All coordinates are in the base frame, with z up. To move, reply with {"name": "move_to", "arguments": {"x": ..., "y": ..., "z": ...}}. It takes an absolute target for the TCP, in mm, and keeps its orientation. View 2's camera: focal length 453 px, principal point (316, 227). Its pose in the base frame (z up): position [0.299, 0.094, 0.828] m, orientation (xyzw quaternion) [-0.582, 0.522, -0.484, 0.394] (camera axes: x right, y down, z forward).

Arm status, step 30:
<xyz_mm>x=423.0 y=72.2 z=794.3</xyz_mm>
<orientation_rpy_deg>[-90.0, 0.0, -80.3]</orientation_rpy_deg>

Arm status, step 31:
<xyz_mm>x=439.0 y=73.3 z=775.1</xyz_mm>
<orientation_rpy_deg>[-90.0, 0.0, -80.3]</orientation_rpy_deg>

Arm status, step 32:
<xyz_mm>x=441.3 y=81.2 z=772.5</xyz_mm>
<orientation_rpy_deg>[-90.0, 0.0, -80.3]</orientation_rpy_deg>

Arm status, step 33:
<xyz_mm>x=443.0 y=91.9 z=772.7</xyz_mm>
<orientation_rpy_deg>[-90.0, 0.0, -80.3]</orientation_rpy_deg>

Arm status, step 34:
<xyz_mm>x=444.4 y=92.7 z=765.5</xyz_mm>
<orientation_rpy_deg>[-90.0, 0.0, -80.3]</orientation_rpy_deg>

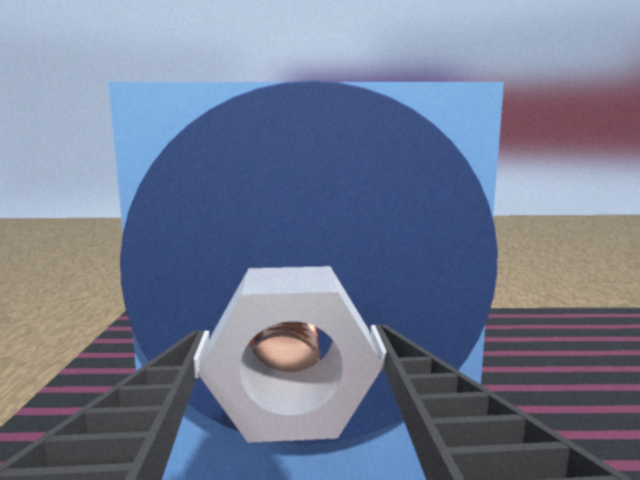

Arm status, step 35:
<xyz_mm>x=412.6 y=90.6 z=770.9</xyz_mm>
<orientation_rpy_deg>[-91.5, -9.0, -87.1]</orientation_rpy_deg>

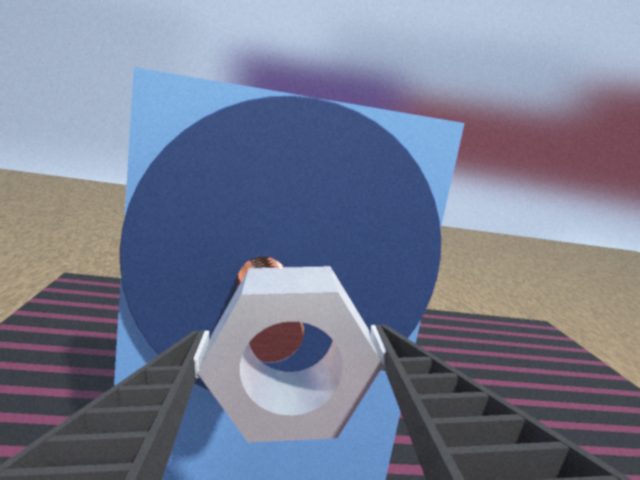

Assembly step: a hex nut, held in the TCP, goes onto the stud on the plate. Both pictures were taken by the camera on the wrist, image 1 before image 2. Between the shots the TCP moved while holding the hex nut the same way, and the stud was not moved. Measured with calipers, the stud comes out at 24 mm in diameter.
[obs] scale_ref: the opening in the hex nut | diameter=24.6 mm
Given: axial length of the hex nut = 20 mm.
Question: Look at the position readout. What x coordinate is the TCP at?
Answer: 412.6
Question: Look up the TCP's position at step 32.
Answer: x=441.3 y=81.2 z=772.5
